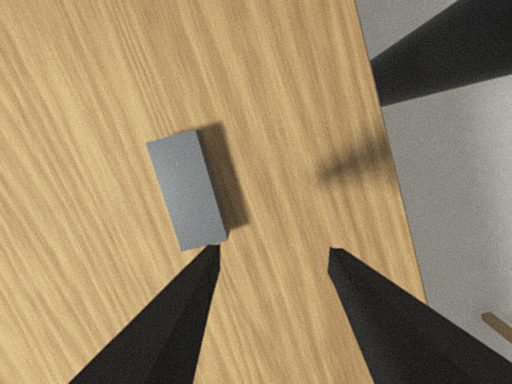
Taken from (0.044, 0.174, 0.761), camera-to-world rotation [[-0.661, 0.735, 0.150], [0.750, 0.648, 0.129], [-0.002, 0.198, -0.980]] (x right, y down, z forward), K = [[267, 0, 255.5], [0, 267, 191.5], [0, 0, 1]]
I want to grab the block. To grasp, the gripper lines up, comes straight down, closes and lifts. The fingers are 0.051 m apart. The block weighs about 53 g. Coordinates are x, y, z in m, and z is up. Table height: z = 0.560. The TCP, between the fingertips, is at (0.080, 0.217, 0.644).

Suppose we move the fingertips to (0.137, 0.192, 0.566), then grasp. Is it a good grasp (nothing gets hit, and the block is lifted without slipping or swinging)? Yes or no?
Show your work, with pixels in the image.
Open fingertips: (161, 244) and (227, 246)
Their height above the table: 0.006 m
Way in: clear.
The fingers overlap it by 0.015 m from their tips.
They only catch its edge, so the first finger pushes it aside.
Answer: No
